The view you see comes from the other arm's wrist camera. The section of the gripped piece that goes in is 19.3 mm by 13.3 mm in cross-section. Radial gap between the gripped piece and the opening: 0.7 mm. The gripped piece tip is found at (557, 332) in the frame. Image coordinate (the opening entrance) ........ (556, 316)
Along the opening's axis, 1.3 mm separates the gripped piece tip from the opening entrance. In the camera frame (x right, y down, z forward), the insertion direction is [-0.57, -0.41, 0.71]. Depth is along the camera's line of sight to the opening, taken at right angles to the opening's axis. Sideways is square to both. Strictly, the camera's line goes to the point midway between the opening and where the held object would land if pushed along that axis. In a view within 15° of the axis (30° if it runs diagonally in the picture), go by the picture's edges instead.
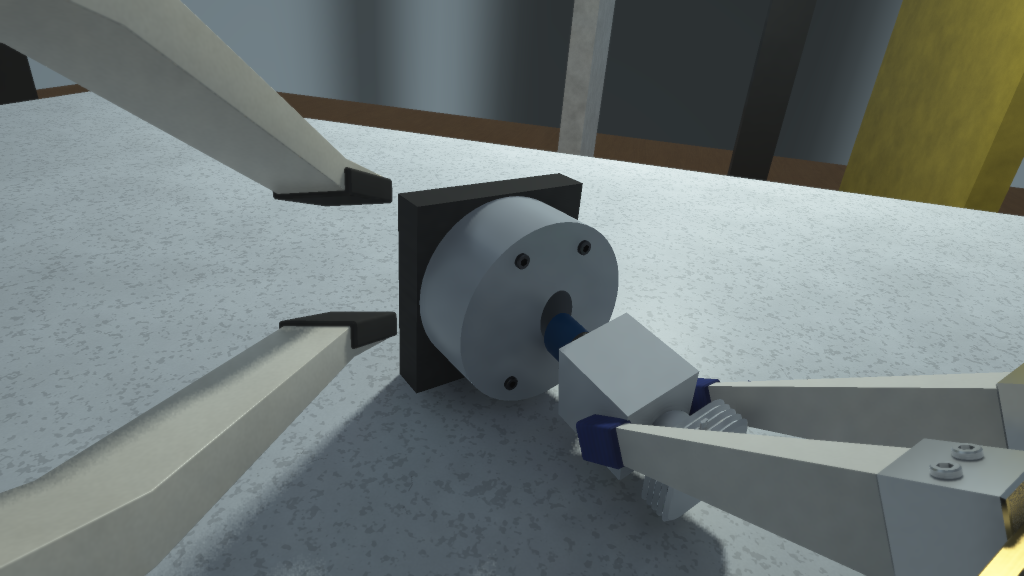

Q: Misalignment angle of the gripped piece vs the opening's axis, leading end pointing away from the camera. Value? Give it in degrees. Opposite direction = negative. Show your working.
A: If it were straight, the gripped piece would be seen about 51° from end-on
It's seen about 56° from end-on
Its rear end leans 56 - 51 = 5° further from the camera, so its leading end points nearer to the camera
Answer: -5
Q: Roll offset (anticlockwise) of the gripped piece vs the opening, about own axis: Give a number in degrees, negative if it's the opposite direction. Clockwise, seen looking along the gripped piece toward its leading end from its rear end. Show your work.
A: Across its leading end, its midline runs from (544, 339) to (571, 325)
Matched to the opening, that would run from (544, 336) to (570, 328)
So it's rolled about 14° anticlockwise
Answer: 14
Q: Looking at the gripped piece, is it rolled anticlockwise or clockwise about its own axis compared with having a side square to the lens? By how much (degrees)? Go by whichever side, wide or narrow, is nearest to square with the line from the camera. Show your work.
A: Across its leading end, its midline runs from (544, 339) to (571, 325)
Square to the camera, that would run from (546, 344) to (569, 320)
So it's rolled about 31° clockwise
Answer: 31° clockwise
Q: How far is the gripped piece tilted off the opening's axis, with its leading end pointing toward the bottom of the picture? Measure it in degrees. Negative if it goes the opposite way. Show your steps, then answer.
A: Leading end at (557, 332)
50 mm back along its center line: (654, 424)
If it were straight, that would be at (660, 408)
The difference has a component of 16.5 px toward the bottom of the picture
At about 3.24 px/mm, that's 16.5 / 3.24 = 5.1 mm
Its rear end leans asin(5.1 / 50) = 6° that way, so its leading end points toward the top of the picture
Answer: -6
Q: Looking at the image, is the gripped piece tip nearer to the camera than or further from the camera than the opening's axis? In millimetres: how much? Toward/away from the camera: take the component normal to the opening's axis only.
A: 4.5 mm further
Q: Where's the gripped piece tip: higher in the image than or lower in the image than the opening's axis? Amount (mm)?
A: 4.5 mm lower
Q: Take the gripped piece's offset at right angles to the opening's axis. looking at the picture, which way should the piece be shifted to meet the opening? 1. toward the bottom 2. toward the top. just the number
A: 2
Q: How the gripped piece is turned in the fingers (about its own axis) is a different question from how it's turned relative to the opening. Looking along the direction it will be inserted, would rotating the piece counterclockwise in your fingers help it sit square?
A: No
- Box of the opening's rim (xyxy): [540, 290, 572, 340]
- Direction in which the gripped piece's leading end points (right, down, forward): [-0.55, -0.52, 0.65]
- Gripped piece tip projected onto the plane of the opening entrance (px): (555, 330)
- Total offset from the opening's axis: 6.4 mm
